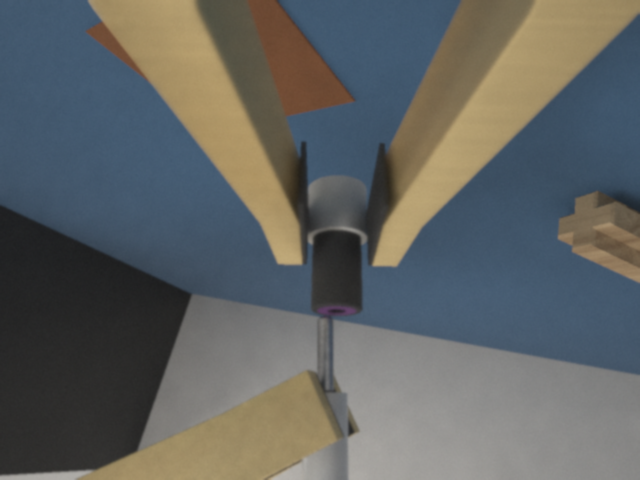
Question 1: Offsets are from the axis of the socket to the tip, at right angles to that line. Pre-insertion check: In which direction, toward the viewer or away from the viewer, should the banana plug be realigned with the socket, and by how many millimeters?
Toward the viewer, 3.6 mm

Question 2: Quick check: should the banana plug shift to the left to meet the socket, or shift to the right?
It should shift to the right.

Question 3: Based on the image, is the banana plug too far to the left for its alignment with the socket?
Yes
